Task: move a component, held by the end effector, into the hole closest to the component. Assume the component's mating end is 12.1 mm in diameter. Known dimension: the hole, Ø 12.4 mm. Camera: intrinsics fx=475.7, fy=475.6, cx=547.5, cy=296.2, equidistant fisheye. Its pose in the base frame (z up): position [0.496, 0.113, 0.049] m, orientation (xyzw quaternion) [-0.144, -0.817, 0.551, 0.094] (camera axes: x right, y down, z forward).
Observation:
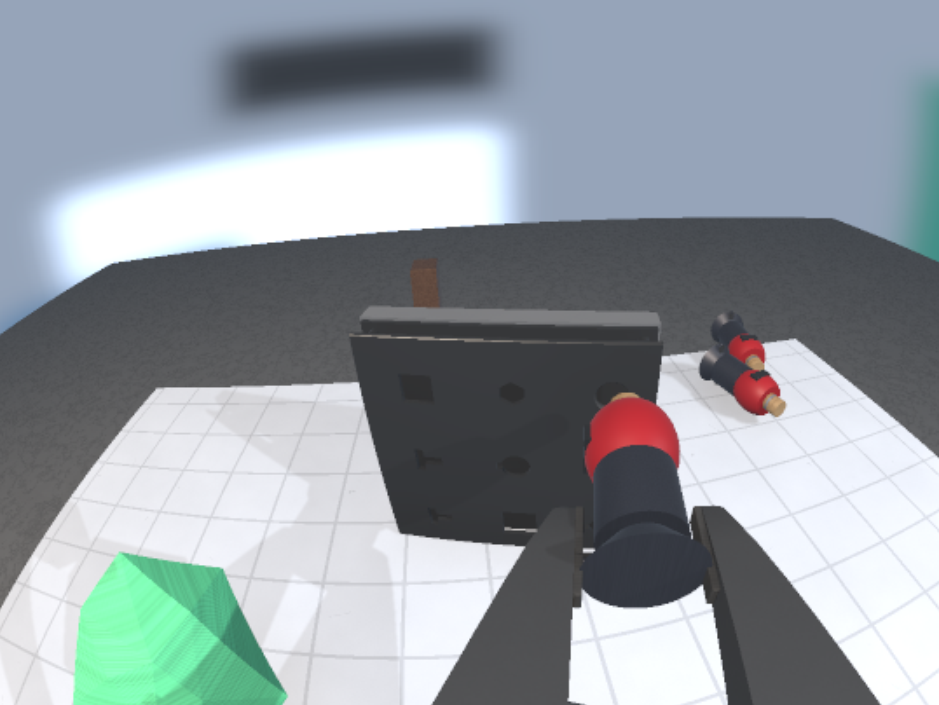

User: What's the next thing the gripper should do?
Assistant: Move the component 5 mm left and 3 mm farther from the camera. Then push it straight in.
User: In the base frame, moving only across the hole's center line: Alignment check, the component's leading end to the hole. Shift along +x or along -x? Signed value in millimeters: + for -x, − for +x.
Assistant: -4
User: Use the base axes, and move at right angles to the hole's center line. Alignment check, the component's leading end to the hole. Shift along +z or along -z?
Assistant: -z
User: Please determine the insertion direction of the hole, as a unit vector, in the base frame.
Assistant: [-0.39, -0.92, 0.00]
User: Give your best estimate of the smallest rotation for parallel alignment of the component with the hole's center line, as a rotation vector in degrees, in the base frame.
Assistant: [-1, 0, 0]
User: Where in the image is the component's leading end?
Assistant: (626, 406)
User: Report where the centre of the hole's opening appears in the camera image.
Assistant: (612, 397)
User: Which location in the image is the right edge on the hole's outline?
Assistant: (628, 394)
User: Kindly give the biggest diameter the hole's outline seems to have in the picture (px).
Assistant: 33
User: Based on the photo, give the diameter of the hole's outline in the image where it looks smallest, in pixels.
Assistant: 27
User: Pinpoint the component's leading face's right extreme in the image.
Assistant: (642, 403)
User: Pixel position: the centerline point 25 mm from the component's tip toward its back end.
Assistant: (632, 451)
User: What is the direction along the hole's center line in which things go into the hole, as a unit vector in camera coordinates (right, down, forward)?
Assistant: [0.06, -0.37, 0.93]
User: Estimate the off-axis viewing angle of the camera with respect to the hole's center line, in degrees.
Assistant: 34
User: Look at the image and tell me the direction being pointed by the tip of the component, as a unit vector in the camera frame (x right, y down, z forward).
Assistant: [0.07, -0.36, 0.93]
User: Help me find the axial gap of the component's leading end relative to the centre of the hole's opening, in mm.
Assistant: 11
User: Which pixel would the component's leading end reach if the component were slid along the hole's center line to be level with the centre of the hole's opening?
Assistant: (623, 388)
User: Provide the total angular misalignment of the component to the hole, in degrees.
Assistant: 1
